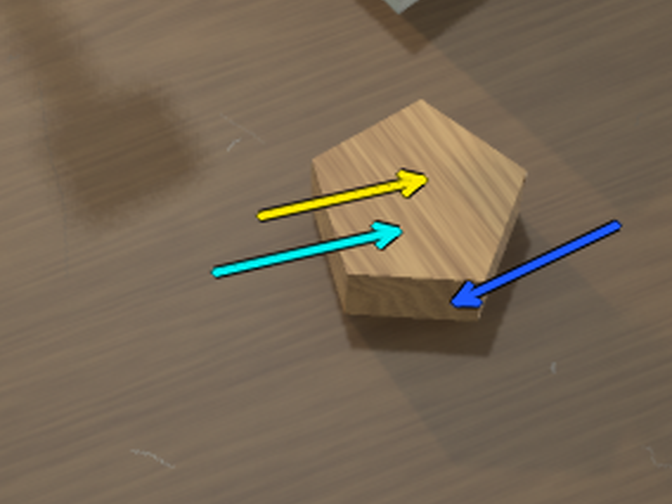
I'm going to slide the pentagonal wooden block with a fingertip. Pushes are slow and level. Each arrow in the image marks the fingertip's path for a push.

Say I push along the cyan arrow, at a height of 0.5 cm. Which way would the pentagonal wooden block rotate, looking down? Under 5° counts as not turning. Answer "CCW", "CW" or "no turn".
no turn
